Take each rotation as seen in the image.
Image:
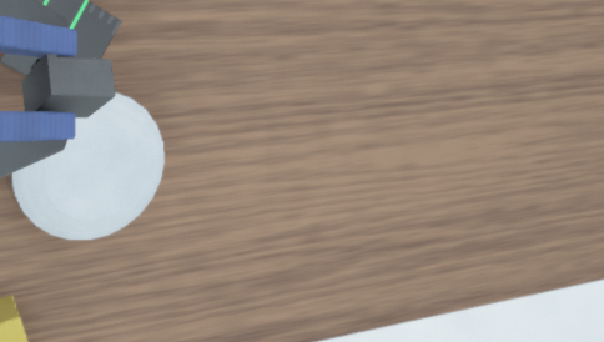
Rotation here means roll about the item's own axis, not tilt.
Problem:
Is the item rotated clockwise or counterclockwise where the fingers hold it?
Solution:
counterclockwise
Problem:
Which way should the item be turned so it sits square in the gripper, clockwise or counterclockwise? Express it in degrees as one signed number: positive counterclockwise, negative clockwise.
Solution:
-19
